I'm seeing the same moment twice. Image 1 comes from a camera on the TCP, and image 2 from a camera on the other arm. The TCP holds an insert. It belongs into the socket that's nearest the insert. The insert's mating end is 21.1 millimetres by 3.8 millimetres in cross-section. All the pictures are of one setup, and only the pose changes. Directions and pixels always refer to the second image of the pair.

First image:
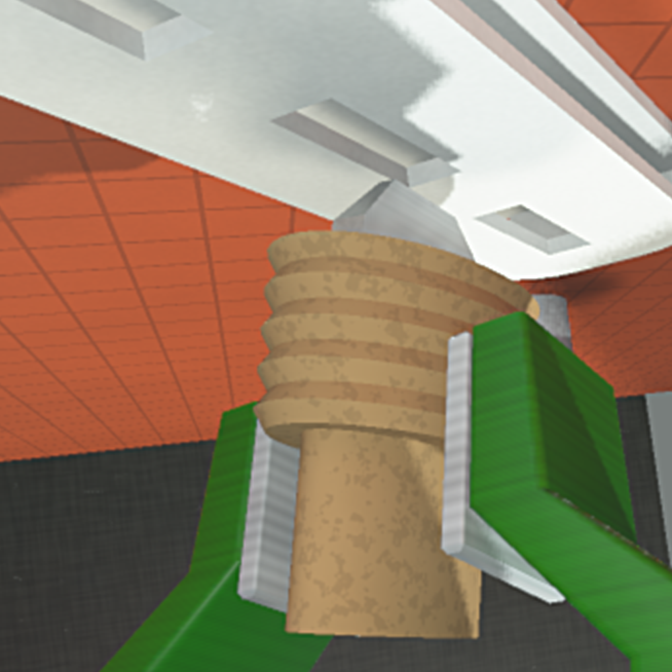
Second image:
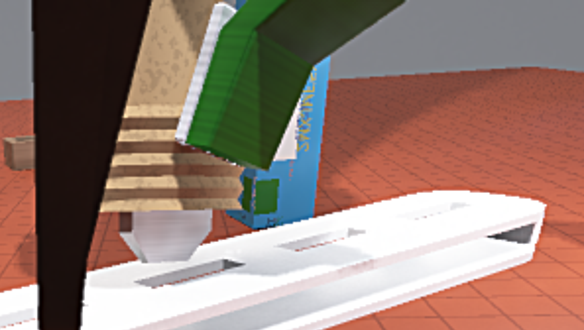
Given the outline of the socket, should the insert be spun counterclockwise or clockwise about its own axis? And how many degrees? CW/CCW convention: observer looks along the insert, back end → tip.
Clockwise, 5 degrees

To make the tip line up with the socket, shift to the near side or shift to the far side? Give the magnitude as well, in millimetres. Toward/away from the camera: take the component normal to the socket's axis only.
Far side, 4.7 mm

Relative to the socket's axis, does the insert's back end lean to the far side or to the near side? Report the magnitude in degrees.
Far side, 12 degrees

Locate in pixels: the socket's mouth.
(190, 273)

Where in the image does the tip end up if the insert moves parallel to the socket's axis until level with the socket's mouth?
(165, 280)

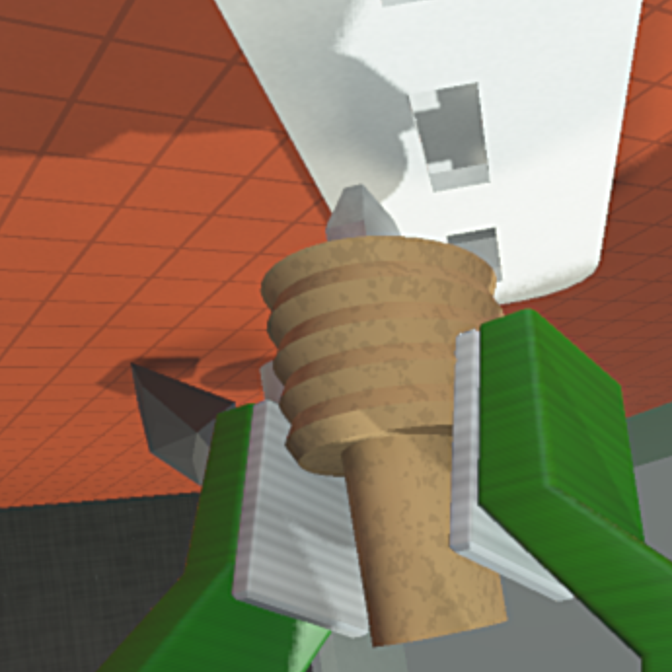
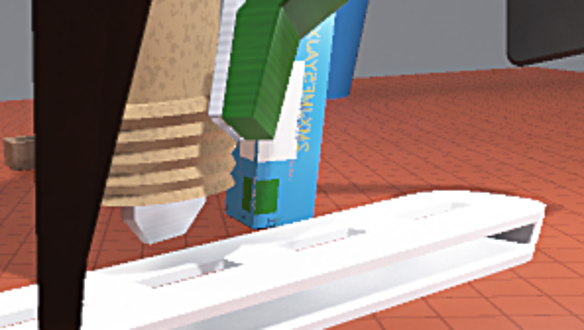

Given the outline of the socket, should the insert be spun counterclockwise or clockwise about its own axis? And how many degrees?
Clockwise, 9 degrees

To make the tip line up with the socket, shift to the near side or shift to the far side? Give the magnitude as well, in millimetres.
Near side, 7.9 mm

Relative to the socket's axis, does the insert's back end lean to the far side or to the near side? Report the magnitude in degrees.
0 degrees

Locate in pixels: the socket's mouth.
(190, 273)

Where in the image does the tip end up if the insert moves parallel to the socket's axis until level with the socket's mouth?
(164, 263)

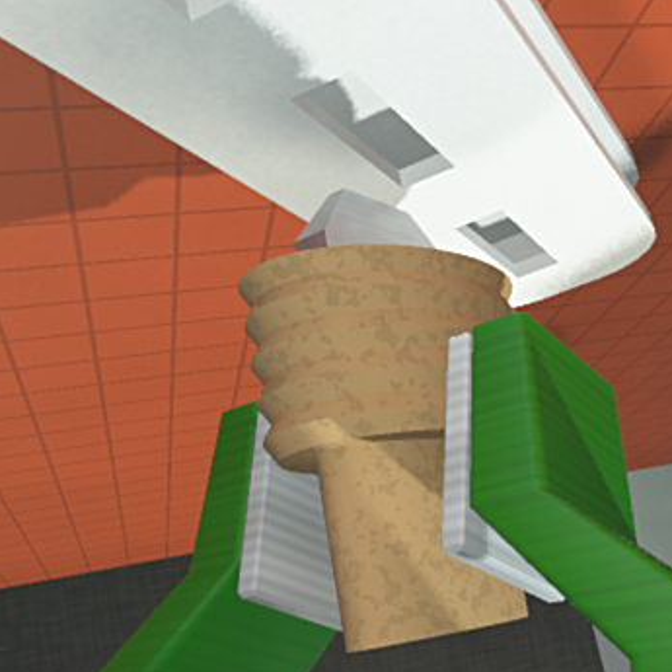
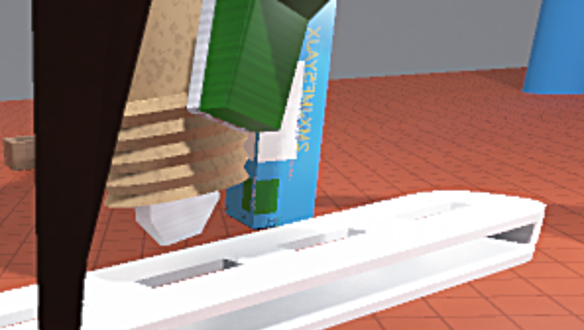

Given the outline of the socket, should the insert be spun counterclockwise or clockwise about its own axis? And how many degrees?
Clockwise, 12 degrees

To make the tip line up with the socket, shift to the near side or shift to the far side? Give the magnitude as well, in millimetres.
Near side, 2.1 mm

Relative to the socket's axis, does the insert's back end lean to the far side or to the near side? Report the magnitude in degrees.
Far side, 2 degrees

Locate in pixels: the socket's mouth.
(190, 273)

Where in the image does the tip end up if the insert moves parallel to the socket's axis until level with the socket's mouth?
(179, 270)
